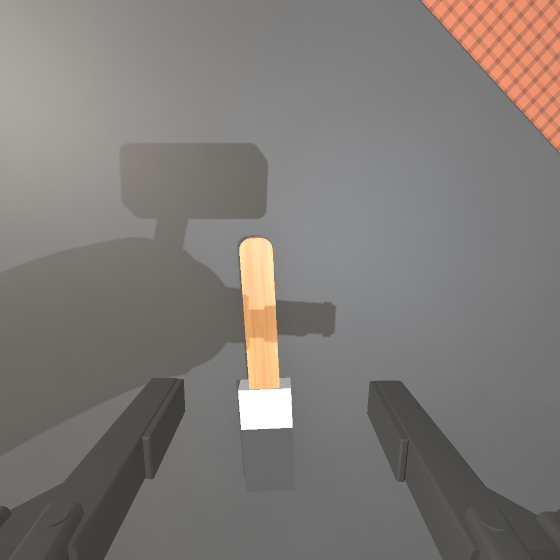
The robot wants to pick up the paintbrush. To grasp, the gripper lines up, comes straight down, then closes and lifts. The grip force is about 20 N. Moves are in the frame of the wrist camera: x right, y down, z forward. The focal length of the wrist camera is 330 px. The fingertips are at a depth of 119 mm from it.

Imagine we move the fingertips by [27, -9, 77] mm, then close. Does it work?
No.

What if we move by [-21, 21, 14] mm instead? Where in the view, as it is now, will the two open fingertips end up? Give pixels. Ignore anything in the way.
[143, 435] and [307, 437]

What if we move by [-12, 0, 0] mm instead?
[151, 394] and [334, 396]

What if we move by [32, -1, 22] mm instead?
[274, 375] and [428, 377]

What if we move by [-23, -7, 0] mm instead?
[121, 374] and [305, 377]
